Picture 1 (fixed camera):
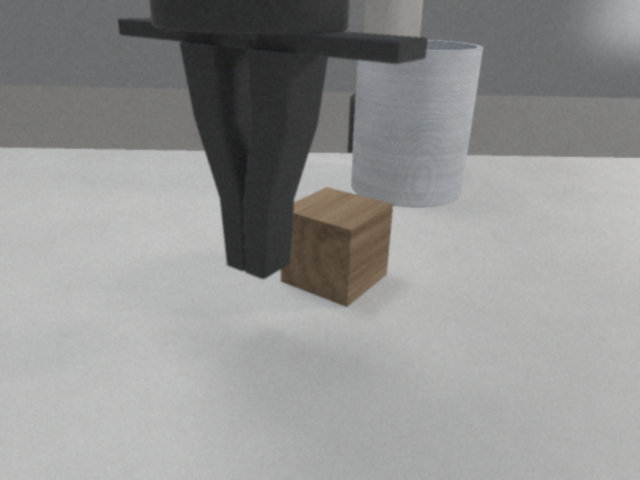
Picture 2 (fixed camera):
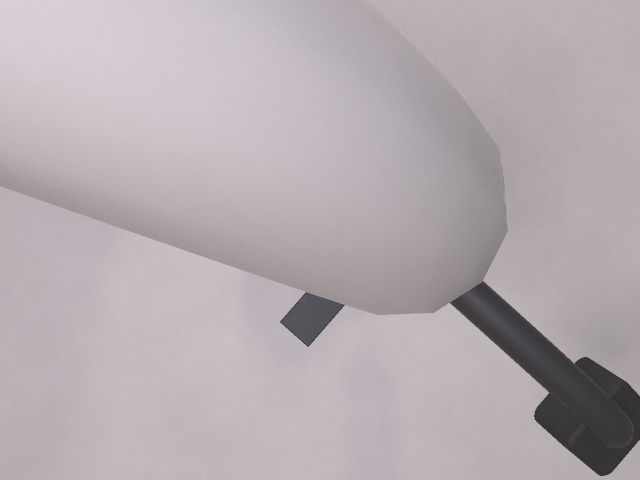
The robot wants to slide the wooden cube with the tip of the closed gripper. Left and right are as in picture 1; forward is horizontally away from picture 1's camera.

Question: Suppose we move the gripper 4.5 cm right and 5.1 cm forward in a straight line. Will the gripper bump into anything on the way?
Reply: Yes
